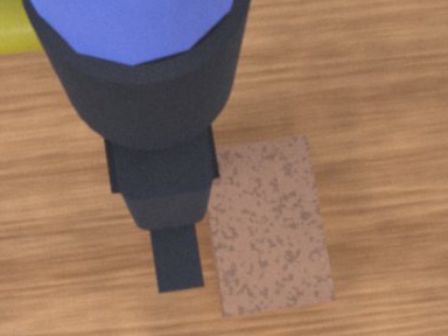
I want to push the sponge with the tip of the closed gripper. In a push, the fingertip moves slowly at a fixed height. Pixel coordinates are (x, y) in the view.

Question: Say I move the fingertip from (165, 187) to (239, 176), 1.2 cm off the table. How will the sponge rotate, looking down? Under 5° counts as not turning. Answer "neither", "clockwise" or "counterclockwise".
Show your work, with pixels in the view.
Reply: In the view, it goes mostly right.
The center of mass is at (263, 228).
The push's line passes above the center of mass.
Pushing right, above the center of mass, turns it clockwise.
Answer: clockwise
